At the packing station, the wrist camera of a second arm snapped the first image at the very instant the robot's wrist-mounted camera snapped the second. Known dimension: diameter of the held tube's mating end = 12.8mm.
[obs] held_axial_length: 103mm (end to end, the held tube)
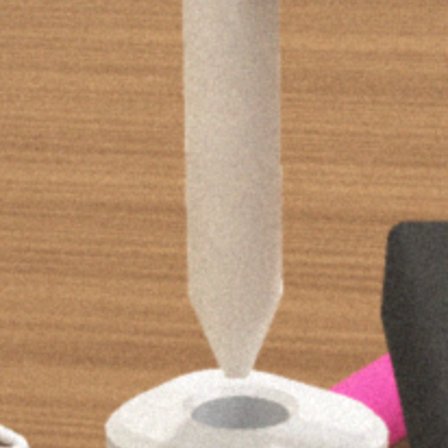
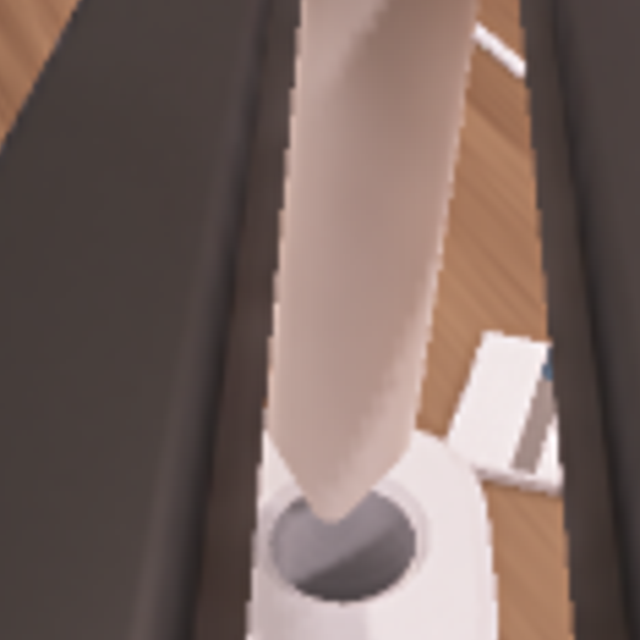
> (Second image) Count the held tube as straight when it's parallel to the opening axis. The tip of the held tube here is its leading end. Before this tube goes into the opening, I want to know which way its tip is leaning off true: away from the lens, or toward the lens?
Toward the lens
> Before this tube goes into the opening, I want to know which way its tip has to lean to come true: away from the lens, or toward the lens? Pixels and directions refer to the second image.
Away from the lens
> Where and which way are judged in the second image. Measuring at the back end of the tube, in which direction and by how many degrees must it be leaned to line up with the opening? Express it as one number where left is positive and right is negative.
+6°
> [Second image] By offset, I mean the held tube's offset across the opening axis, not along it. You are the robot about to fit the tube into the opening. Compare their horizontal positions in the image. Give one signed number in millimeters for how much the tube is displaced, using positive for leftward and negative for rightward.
+1.0 mm
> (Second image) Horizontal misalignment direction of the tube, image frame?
left
